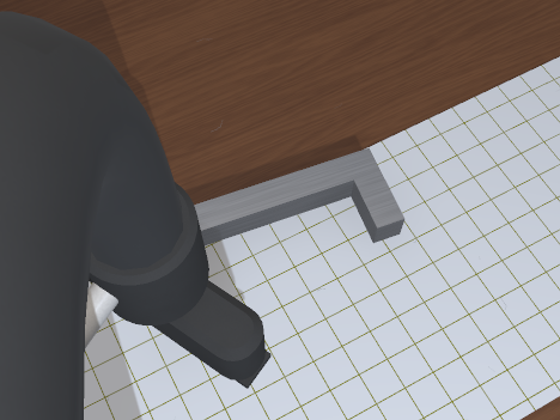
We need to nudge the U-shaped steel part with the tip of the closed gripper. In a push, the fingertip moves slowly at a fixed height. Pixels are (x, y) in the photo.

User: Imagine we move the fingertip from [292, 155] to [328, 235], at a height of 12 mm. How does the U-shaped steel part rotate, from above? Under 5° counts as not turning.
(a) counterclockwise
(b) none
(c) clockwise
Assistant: c
